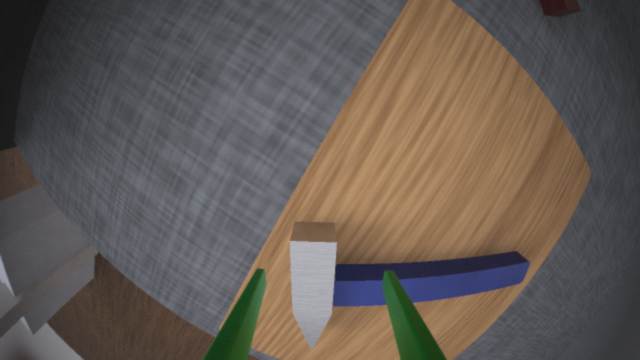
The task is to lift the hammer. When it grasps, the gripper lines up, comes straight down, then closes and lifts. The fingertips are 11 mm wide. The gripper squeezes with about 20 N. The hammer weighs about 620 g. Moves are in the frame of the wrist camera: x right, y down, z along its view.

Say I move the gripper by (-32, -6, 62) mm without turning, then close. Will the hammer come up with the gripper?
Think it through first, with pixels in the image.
Open fingertips: (240, 232) and (315, 236)
Their height above the table: 10 mm
Way in: a finger hits the hammer at (317, 256).
Answer: No.

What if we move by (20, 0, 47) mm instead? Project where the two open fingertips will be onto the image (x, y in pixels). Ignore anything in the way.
(313, 250) and (395, 249)

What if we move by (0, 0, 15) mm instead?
(271, 266) and (376, 267)

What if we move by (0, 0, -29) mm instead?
(249, 306) and (402, 308)

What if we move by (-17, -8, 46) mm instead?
(254, 236) and (338, 239)
